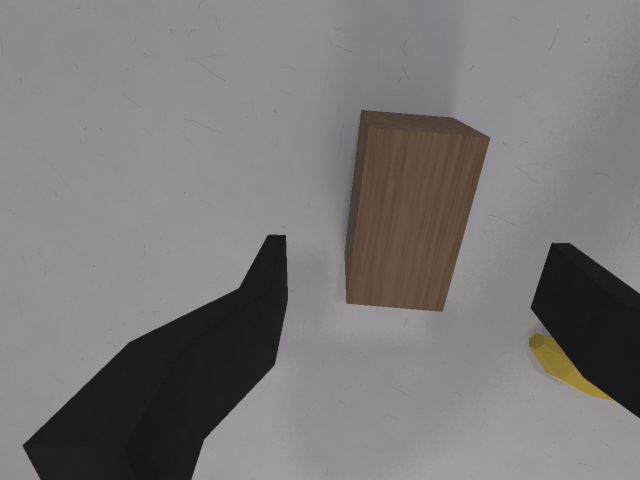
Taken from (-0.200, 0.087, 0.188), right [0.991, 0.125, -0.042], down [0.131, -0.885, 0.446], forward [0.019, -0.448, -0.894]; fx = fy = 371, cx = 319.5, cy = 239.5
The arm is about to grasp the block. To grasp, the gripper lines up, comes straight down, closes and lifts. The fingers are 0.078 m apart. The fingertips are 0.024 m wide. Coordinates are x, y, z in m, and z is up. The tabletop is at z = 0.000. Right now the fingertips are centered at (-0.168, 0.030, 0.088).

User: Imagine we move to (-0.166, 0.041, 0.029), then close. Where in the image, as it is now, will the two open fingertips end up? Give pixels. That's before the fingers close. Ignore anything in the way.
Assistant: (310, 180) and (489, 184)

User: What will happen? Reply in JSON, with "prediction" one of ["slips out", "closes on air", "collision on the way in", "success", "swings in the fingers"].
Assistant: {"prediction": "success"}
